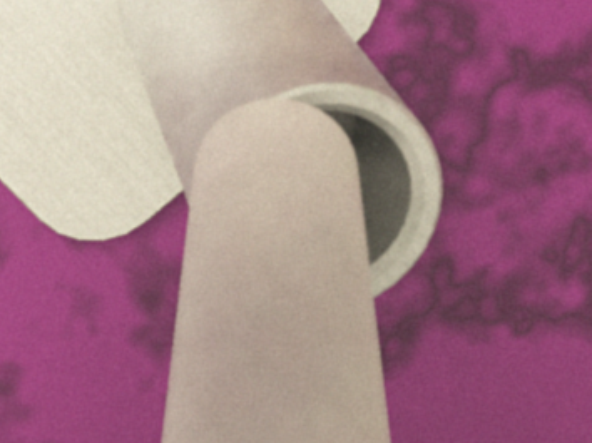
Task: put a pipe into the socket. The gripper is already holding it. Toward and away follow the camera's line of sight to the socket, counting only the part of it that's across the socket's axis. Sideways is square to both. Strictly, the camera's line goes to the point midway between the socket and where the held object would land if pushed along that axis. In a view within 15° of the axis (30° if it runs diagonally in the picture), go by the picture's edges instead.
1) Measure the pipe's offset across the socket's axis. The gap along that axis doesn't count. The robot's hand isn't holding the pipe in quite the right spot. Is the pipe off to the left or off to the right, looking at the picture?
It's off to the left.
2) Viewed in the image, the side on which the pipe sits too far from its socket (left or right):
Left
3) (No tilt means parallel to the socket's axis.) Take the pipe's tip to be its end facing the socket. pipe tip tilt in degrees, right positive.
11
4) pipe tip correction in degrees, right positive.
-11
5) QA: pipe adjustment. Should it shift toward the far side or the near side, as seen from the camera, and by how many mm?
Far side, 5 mm
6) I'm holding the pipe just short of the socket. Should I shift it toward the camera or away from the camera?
I should shift it away from the camera.
